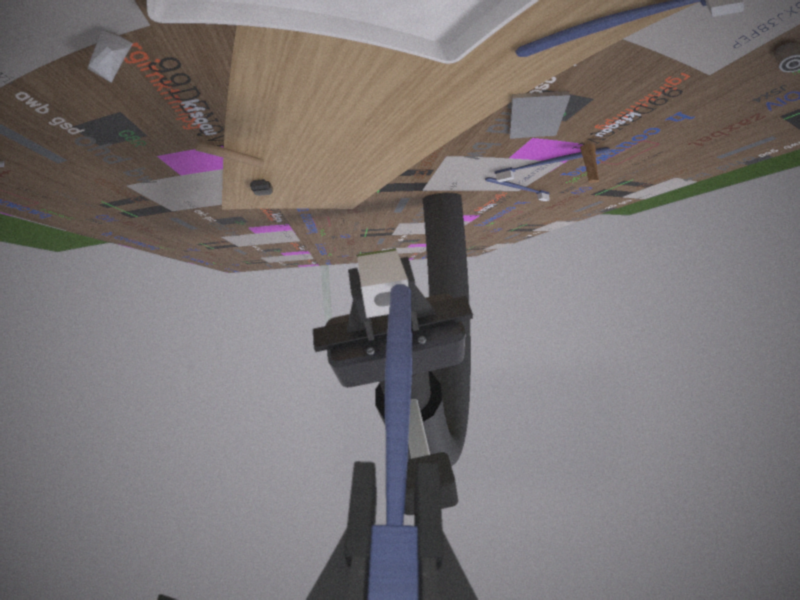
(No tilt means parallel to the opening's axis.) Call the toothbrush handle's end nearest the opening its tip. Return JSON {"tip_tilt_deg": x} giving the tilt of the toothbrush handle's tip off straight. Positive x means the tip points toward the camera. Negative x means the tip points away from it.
{"tip_tilt_deg": -3}

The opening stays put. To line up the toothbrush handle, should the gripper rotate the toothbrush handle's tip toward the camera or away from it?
Rotate the tip 3° toward the camera.

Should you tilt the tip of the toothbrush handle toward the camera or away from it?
toward

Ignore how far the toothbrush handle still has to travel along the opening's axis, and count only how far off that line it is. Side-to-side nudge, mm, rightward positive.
-8.5 mm

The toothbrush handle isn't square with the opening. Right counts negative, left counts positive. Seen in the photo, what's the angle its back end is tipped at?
9°

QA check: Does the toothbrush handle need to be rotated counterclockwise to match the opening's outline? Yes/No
Yes

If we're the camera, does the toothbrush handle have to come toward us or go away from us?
away from us

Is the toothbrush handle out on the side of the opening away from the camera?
No
